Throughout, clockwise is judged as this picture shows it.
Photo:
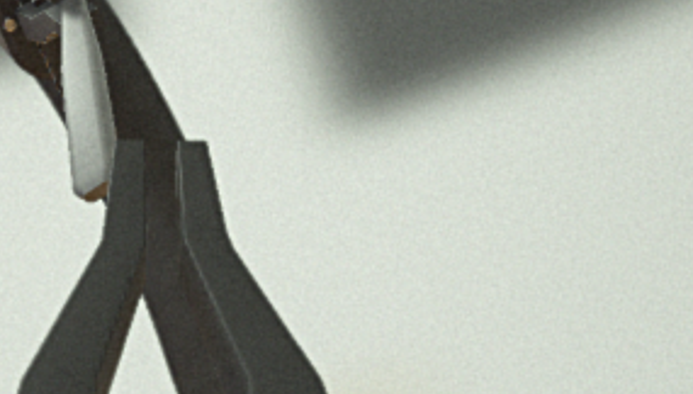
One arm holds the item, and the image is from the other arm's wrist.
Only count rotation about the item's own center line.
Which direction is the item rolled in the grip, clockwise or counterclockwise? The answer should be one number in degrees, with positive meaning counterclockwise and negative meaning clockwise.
17

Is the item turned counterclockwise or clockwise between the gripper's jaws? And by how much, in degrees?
17° counterclockwise
